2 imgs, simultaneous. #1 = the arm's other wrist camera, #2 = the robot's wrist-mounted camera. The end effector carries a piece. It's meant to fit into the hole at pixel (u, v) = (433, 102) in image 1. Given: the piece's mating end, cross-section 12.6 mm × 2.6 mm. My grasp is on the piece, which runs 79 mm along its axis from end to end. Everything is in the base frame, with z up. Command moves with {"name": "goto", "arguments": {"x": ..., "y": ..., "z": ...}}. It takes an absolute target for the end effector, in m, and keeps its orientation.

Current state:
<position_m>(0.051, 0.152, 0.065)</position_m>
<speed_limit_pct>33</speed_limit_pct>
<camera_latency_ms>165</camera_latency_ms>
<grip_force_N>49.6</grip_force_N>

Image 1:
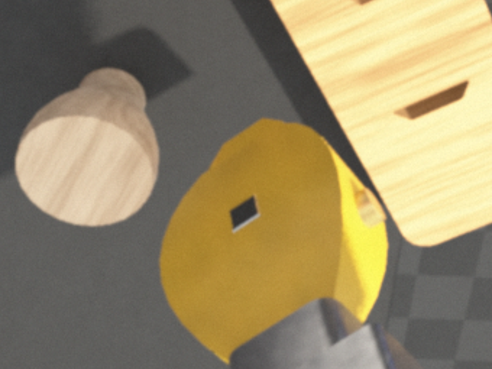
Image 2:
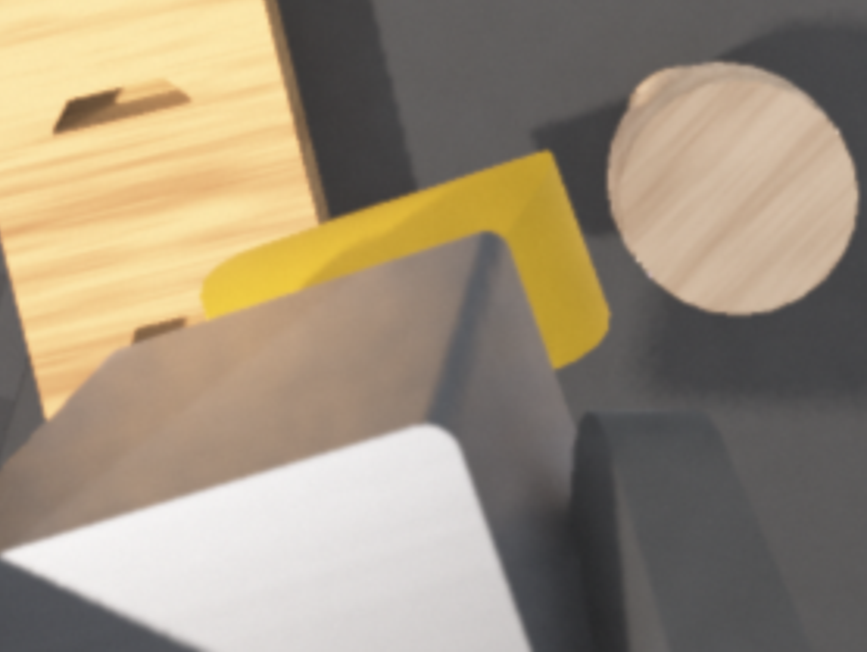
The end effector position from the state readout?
(0.051, 0.152, 0.065)
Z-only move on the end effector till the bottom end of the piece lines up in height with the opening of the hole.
{"name": "goto", "arguments": {"x": 0.051, "y": 0.152, "z": 0.055}}
